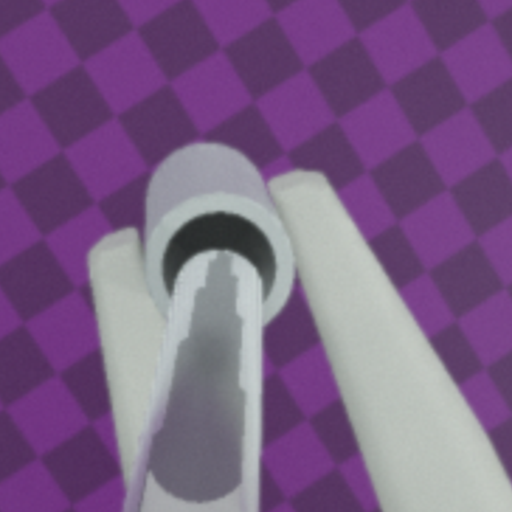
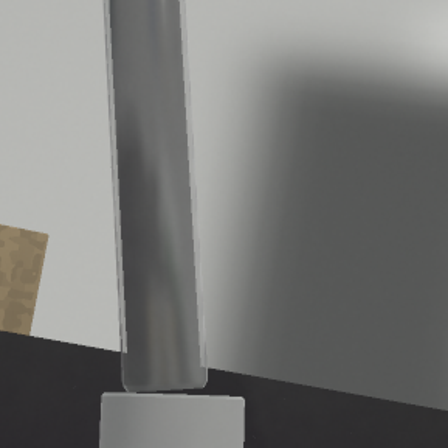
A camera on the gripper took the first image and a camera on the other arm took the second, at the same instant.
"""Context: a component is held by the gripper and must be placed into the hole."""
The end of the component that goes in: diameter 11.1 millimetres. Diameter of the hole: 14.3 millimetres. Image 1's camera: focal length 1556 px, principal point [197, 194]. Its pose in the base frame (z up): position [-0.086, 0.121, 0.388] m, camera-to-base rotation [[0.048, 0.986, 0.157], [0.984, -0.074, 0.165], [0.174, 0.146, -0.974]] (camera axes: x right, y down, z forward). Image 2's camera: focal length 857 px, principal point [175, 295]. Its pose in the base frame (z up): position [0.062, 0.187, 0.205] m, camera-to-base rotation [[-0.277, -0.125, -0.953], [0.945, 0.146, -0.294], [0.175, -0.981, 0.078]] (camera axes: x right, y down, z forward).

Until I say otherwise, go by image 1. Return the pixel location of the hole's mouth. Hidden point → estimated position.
[219, 268]

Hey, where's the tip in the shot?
[218, 291]

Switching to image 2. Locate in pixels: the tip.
[165, 389]

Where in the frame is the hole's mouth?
[173, 394]

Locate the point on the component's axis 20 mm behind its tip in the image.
[157, 235]

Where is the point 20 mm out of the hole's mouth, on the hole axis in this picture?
[177, 244]

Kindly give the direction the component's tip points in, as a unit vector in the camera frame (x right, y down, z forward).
[0.06, 0.99, -0.09]

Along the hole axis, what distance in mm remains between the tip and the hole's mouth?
0.6 mm

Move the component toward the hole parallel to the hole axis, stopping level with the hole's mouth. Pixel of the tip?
[165, 394]

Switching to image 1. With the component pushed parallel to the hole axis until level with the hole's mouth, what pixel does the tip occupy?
[218, 290]

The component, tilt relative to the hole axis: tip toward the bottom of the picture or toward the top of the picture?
up

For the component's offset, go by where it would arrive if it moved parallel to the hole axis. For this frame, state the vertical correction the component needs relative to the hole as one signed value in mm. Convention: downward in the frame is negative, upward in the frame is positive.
+2.8 mm

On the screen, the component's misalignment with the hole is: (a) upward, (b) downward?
(b) downward

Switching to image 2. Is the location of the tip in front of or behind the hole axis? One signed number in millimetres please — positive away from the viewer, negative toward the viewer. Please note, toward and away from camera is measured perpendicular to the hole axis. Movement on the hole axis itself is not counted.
-2.6

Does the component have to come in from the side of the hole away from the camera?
No

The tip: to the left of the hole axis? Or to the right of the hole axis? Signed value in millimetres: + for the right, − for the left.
-1.0
